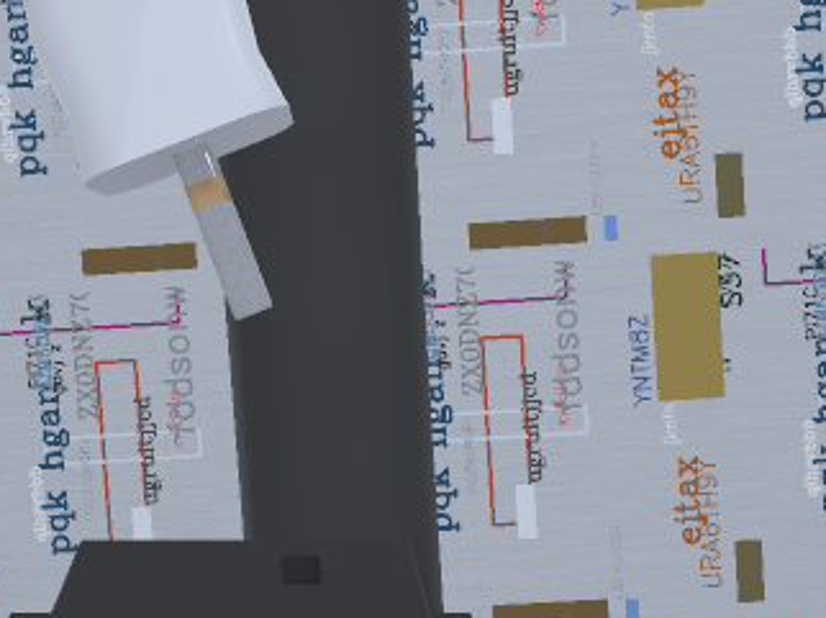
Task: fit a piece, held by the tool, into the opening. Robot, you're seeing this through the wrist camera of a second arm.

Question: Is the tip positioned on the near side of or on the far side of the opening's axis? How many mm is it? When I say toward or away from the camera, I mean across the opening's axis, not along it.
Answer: 1.7 mm to the far side

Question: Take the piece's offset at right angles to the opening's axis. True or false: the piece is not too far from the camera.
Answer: False

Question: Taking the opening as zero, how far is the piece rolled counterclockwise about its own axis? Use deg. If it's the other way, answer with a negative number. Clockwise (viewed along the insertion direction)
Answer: -1.0

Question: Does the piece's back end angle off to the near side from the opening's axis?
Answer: no

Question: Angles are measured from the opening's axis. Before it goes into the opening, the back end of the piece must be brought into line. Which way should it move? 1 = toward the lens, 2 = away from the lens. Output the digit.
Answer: 1

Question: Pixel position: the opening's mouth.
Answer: (301, 569)

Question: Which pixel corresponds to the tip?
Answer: (254, 313)

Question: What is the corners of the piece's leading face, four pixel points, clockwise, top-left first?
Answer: (234, 320), (269, 306), (273, 306), (240, 319)

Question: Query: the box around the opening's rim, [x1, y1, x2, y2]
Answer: [281, 555, 322, 585]

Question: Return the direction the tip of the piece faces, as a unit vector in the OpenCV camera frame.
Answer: [0.36, 0.93, -0.09]

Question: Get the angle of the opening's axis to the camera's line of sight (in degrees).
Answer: 69.9

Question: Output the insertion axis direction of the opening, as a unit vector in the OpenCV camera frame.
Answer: [0.00, 1.00, 0.09]

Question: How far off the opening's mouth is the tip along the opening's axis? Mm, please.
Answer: 20.7 mm

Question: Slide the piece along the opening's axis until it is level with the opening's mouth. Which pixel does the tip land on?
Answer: (254, 562)
